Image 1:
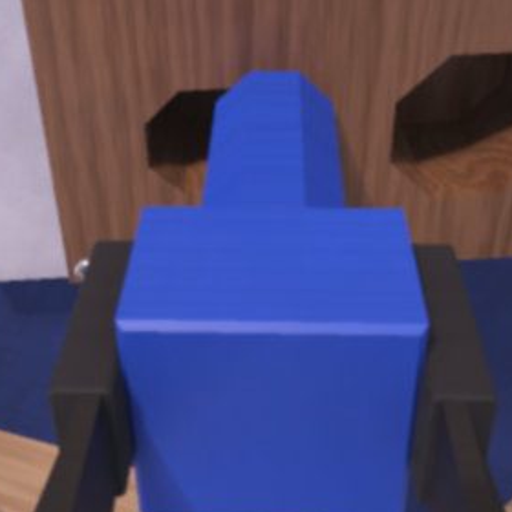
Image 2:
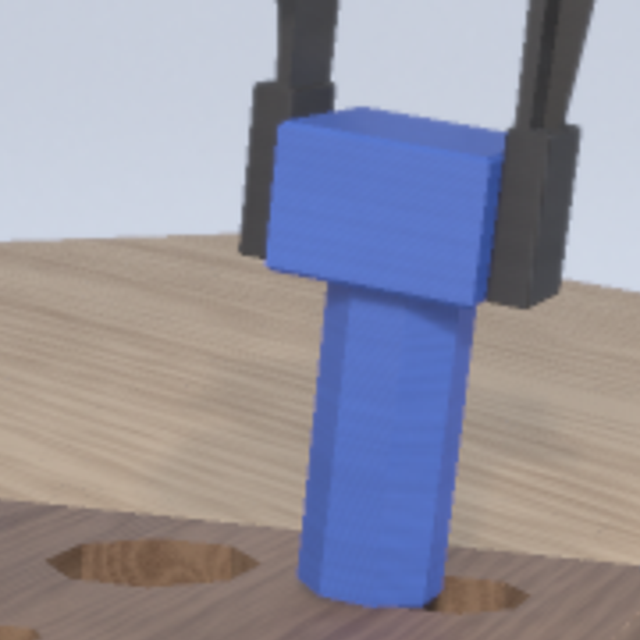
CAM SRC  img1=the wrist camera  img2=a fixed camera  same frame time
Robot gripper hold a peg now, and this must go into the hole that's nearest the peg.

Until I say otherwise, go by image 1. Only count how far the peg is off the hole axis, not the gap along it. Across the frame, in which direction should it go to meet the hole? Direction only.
left
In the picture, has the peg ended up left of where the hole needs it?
No
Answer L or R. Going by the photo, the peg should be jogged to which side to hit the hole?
L
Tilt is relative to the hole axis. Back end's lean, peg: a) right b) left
b
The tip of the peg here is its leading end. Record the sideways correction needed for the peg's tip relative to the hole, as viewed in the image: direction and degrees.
Left, 6°
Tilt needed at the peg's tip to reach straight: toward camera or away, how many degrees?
Toward, 3°
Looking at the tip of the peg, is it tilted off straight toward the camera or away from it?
Away
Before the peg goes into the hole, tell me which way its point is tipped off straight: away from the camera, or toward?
Away
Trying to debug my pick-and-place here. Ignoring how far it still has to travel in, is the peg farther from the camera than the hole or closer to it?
Closer
